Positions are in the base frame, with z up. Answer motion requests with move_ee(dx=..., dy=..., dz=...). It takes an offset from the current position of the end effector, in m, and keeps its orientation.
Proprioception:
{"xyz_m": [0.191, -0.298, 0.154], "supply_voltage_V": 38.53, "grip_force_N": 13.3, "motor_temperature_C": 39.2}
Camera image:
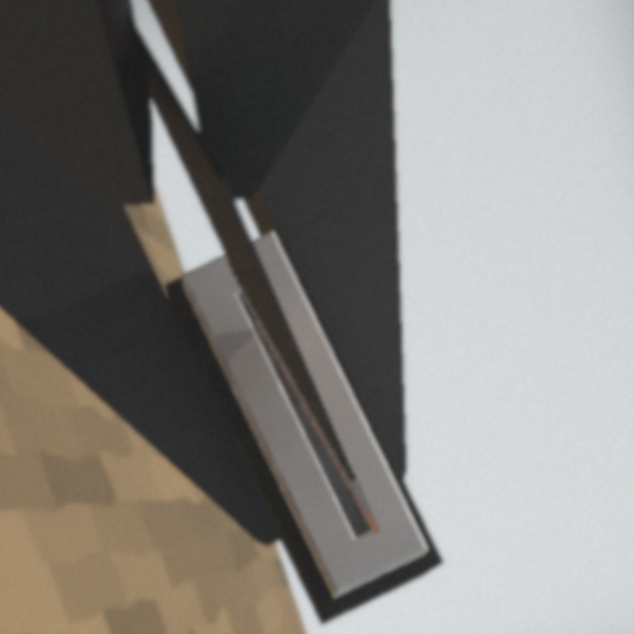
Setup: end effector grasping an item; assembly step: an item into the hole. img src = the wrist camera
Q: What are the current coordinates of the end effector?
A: [0.191, -0.298, 0.154]
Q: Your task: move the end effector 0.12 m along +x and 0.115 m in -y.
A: move_ee(dx=0.120, dy=-0.115, dz=0.000)
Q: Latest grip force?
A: 13.3 N
